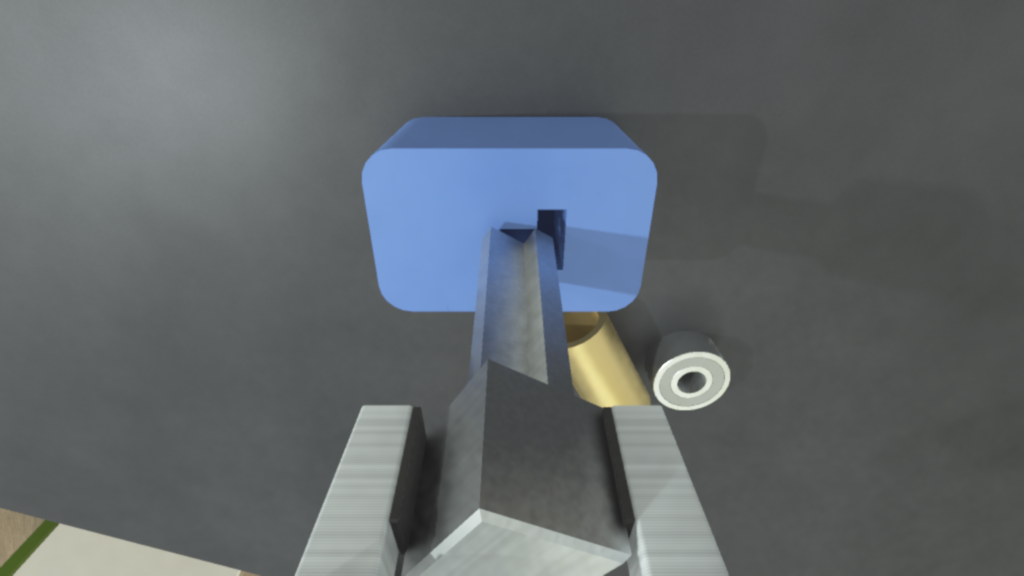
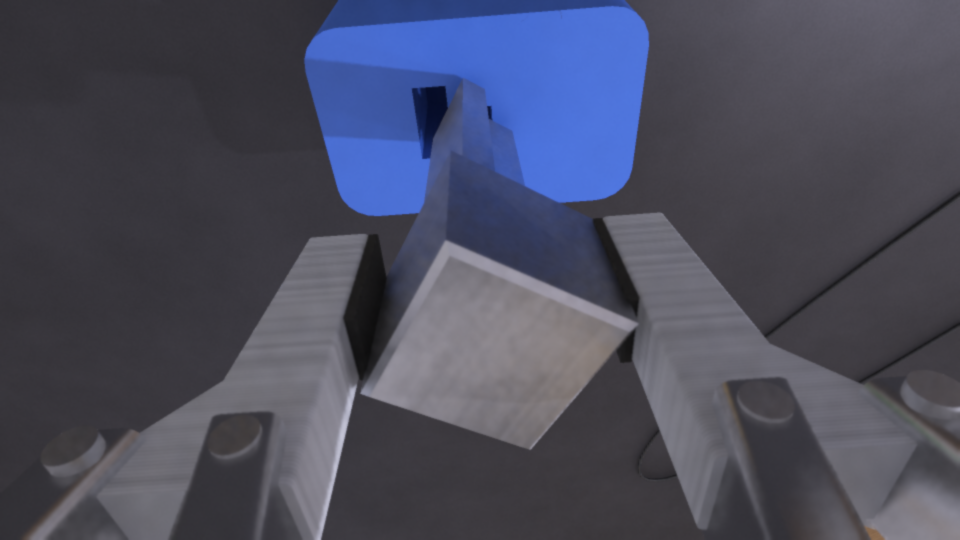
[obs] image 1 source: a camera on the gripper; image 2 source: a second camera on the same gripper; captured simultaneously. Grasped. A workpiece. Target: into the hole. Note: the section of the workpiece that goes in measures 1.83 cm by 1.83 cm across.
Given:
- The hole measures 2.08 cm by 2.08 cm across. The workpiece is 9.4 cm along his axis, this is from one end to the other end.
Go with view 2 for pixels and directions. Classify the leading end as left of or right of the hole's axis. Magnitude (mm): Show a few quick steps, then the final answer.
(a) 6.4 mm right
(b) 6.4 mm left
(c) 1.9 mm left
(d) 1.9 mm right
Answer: Leading end at (478,124), hole at (454,122)
Gap along the axis ≈ 3.3 mm
Pushed straight in, it lands at (477,119)
Its miss has a component of 23.1 px right
Scale that way ≈ 3.63 px/mm
Offset = 23.1 / 3.63 = 6.4 mm
Answer: a
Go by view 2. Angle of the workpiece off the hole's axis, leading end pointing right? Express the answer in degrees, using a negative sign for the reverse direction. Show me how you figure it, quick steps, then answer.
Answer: Leading end at (478,124)
50 mm back along its center line: (483,207)
If it were straight, that would be at (486,234)
The difference has a component of 2.0 px left
At about 5.13 px/mm, that's 2.0 / 5.13 = 0.4 mm
Its tail end leans asin(0.4 / 50) = 0° that way
Answer: 0
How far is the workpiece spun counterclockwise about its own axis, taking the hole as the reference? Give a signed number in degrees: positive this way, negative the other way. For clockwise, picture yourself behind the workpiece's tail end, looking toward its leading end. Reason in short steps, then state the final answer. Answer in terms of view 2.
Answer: Across its leading end, its midline runs from (447,109) to (507,139)
Matched to the hole, that would run from (444,127) to (511,122)
So it's rolled about 31° clockwise
Answer: -31
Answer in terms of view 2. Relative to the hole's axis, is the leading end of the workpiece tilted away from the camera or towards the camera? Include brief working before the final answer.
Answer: If it were straight, the workpiece would be seen about 25° from end-on
It's seen about 18° from end-on
Its tail end leans 25 - 18 = 7° towards the camera, so its leading end points away from the camera
Answer: away
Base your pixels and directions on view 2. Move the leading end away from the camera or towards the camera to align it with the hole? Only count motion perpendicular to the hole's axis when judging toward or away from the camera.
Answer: away
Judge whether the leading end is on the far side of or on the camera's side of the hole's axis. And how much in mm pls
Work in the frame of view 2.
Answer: camera's side, 0.7 mm
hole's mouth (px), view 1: (532,240)
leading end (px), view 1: (512,246)
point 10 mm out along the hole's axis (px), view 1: (533,254)
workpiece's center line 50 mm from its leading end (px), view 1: (512,363)
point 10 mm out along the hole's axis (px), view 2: (454,139)
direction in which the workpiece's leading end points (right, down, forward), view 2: [-0.02, -0.55, 0.84]
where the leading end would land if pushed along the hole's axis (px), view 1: (512,242)
